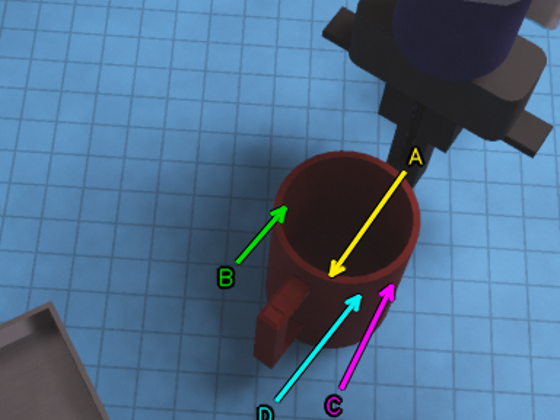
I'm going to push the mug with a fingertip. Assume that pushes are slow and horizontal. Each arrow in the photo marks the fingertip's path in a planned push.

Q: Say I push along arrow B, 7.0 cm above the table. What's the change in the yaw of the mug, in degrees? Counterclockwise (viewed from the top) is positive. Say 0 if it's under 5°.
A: -27
